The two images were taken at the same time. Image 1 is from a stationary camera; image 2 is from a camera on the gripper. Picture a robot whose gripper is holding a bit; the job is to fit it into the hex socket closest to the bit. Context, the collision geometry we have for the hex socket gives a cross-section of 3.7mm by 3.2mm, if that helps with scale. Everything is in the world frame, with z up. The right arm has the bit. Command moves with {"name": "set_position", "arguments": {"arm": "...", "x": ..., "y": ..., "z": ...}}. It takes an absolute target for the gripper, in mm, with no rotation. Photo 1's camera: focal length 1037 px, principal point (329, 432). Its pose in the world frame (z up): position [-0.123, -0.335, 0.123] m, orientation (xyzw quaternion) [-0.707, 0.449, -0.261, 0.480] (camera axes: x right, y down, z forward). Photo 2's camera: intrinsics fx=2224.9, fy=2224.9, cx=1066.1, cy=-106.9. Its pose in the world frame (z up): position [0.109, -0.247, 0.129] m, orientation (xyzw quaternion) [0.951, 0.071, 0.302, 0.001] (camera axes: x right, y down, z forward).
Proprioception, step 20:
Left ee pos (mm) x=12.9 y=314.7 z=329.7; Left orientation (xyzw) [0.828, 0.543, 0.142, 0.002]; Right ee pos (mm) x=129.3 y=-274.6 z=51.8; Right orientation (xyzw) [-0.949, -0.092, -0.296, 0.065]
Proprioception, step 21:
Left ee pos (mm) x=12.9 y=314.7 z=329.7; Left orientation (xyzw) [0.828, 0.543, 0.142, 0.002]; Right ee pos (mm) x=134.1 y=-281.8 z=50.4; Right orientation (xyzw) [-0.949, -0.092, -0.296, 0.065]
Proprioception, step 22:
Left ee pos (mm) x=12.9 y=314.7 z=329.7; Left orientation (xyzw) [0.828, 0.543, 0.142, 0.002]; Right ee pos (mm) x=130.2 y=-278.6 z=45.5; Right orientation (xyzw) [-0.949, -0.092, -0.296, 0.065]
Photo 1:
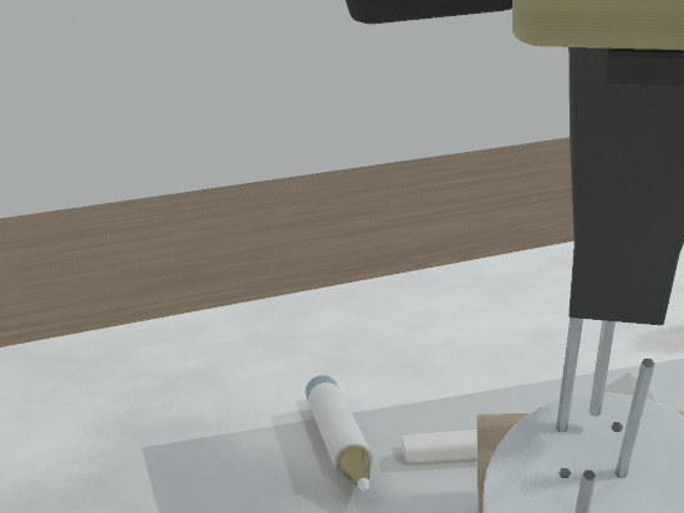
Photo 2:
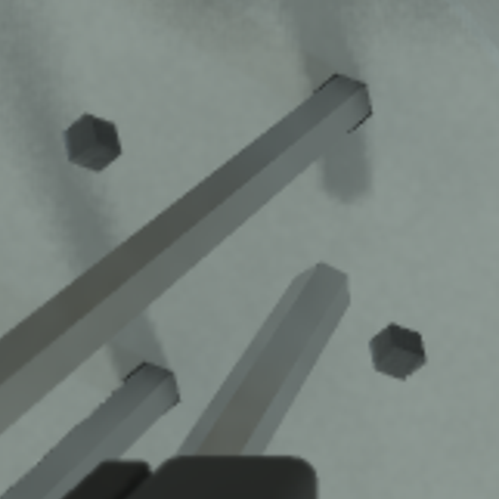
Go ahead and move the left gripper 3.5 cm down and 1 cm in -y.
{"name": "set_position", "arguments": {"arm": "left", "x": 12.9, "y": 304.7, "z": 294.7}}

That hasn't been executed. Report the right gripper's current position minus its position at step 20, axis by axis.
x=0.9 y=-4.0 z=-6.3

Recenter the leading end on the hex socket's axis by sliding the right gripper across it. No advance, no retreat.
{"name": "set_position", "arguments": {"arm": "right", "x": 132.9, "y": -285.2, "z": 45.7}}
